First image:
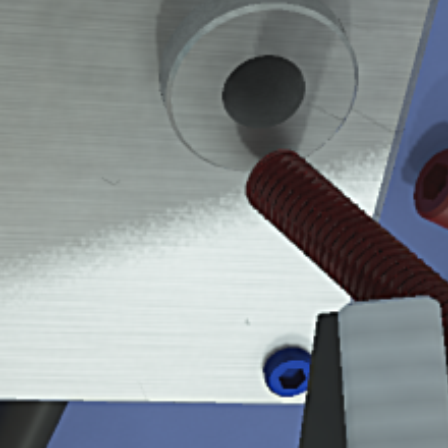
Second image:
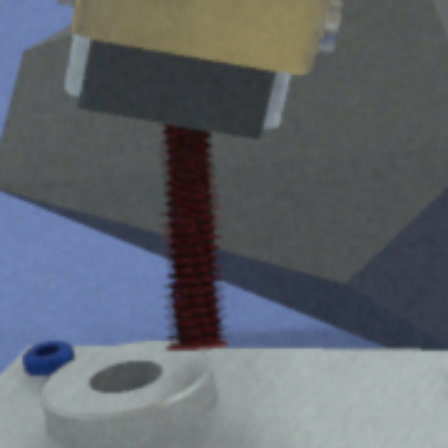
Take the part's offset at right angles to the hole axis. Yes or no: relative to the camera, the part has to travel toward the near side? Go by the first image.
Yes
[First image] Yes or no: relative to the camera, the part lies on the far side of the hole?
Yes
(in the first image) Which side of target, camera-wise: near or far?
Far.
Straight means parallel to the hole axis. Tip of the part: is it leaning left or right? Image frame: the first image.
Left.
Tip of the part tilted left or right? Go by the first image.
Left
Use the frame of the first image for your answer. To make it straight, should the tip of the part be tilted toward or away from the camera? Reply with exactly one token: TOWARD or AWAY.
AWAY
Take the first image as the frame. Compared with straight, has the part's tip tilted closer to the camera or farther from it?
Closer to the camera.
